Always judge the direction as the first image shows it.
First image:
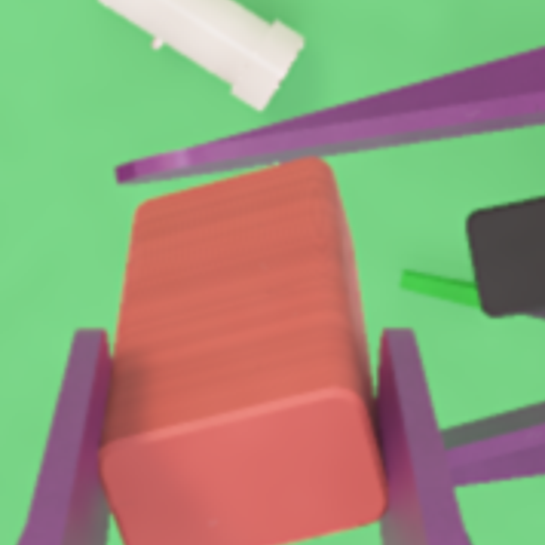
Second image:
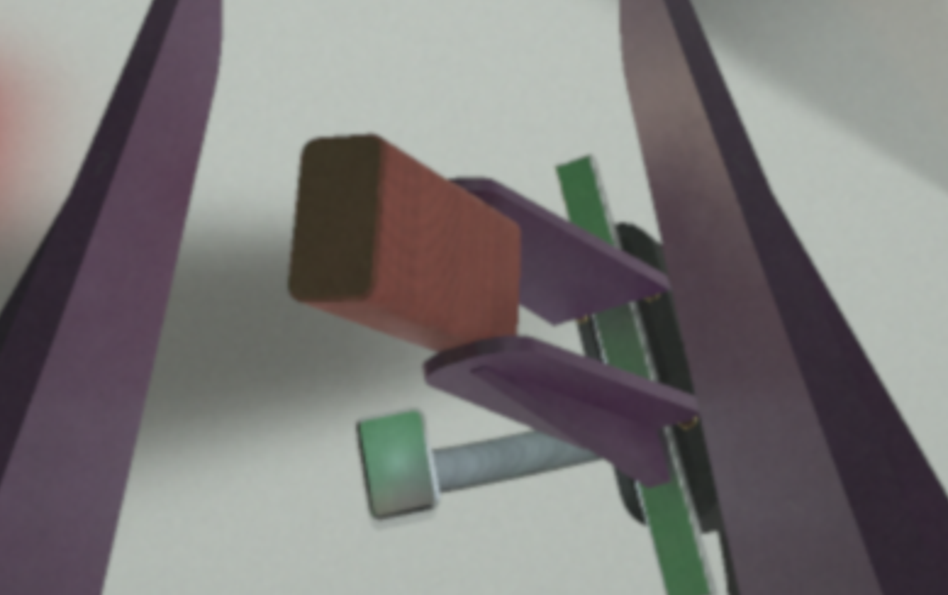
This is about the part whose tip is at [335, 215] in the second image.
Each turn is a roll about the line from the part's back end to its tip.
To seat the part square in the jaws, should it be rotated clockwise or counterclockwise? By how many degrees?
Clockwise, 16°
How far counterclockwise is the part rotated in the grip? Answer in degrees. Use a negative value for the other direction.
16
